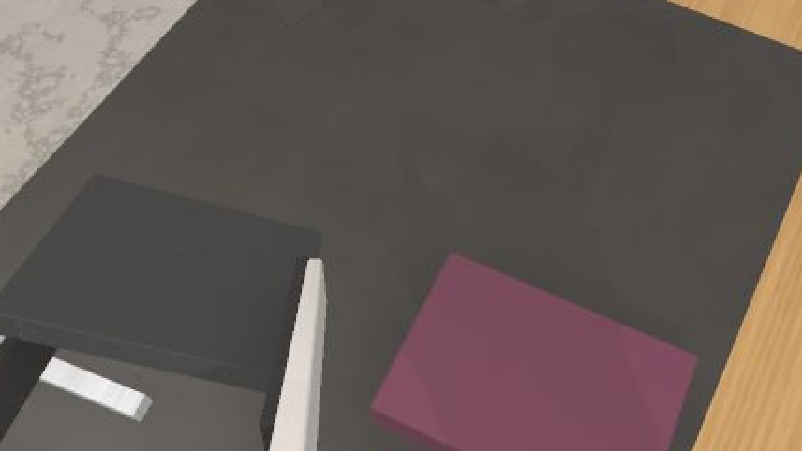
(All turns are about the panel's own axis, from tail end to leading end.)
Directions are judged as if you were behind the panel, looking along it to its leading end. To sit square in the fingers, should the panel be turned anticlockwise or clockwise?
Anticlockwise
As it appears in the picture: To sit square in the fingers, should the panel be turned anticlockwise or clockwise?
Anticlockwise
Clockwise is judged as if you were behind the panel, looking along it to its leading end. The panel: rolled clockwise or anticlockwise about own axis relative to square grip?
Clockwise
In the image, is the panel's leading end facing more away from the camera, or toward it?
Away
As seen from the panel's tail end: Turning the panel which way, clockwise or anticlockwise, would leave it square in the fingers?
Anticlockwise
